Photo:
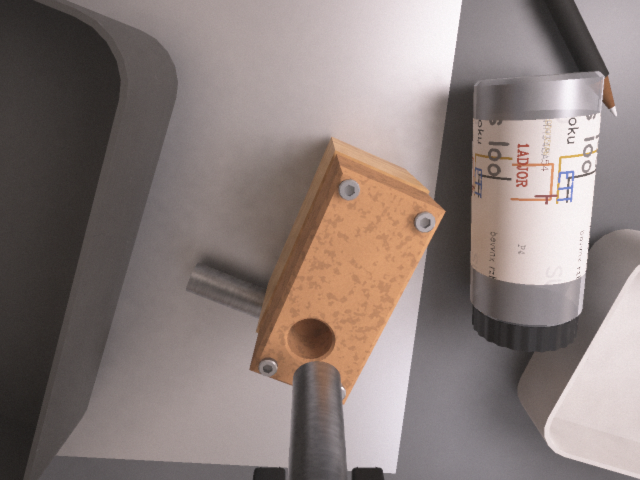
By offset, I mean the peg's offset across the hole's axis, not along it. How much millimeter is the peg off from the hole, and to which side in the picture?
3 mm to the right

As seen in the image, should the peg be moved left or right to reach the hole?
Left

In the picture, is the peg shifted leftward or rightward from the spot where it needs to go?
It's shifted rightward.

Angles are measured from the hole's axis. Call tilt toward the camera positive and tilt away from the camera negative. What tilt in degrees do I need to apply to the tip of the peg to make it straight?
-11°

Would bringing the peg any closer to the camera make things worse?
No

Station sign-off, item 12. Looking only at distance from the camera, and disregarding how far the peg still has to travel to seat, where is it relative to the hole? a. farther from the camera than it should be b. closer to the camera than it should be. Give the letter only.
a

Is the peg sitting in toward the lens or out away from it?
out
